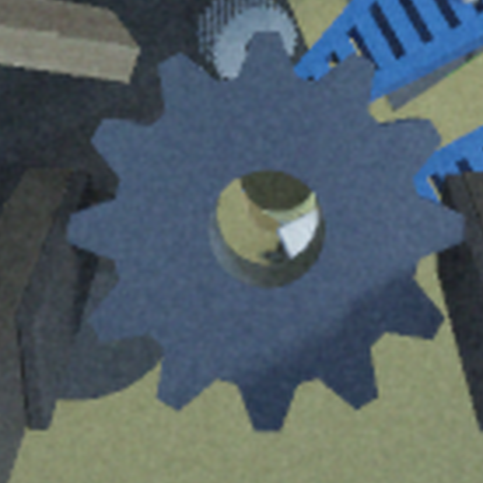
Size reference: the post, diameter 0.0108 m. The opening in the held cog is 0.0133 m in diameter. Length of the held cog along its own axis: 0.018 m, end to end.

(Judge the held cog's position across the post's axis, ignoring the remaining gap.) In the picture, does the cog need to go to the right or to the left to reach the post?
It needs to go to the right.

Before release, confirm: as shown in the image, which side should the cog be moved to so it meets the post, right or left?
Right

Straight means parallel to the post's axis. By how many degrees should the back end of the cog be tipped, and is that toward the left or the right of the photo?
3°, toward the left.

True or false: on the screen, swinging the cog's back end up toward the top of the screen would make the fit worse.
False

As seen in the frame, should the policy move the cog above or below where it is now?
Above

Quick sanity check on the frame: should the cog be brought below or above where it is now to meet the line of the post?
Above

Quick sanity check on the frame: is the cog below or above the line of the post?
Below
